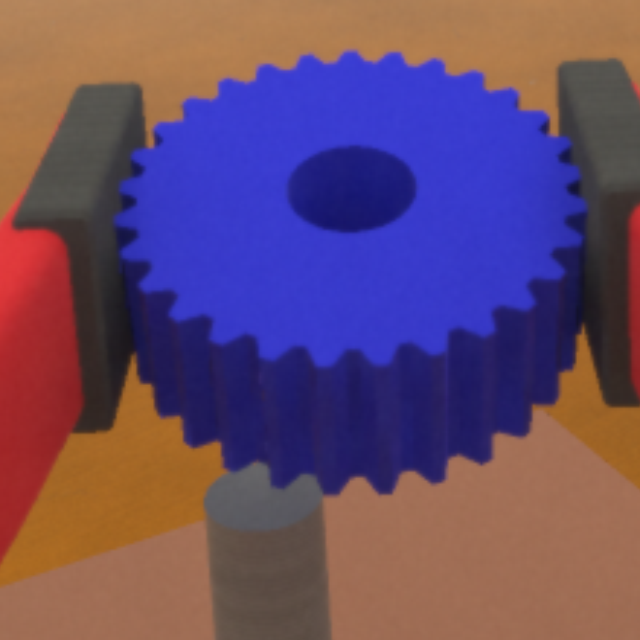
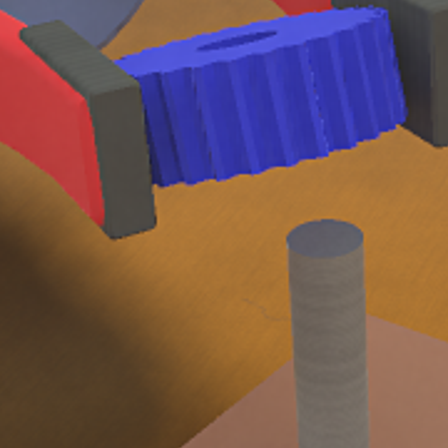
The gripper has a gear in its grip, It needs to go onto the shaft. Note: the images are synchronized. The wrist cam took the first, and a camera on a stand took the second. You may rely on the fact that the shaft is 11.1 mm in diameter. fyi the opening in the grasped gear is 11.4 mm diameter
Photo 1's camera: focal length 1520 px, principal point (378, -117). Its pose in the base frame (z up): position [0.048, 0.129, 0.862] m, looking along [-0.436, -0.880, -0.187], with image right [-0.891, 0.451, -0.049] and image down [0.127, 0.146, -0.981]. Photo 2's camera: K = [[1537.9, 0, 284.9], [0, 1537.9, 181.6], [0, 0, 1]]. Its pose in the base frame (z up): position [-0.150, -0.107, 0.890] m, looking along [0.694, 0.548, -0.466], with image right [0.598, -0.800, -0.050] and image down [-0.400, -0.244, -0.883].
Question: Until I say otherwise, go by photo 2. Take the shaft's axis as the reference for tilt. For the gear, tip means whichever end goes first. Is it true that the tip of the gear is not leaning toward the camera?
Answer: No

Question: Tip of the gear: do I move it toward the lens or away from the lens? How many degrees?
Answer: Away from the lens, 16.1°

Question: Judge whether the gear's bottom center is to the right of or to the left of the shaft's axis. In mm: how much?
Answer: Left, 8.4 mm

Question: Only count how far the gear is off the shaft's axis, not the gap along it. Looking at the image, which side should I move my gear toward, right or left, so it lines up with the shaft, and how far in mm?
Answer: Right, 8.4 mm

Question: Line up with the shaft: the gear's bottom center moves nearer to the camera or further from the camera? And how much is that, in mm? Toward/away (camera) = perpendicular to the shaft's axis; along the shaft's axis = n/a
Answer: Further, 4.6 mm

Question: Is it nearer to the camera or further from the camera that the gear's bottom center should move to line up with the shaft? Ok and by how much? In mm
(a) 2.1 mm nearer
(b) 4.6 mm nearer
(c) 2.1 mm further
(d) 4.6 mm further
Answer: d

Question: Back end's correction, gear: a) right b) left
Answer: a
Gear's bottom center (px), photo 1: (356, 309)
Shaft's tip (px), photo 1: (263, 495)
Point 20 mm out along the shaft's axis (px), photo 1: (249, 295)
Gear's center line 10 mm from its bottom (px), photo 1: (353, 225)
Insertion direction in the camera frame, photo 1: [0.05, 0.98, 0.19]
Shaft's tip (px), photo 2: (325, 238)
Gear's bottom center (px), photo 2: (259, 144)
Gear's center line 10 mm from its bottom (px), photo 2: (243, 72)
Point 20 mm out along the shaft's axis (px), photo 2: (319, 112)
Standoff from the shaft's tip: 17.9 mm
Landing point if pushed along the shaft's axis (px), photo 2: (266, 257)
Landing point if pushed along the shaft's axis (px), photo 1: (366, 486)
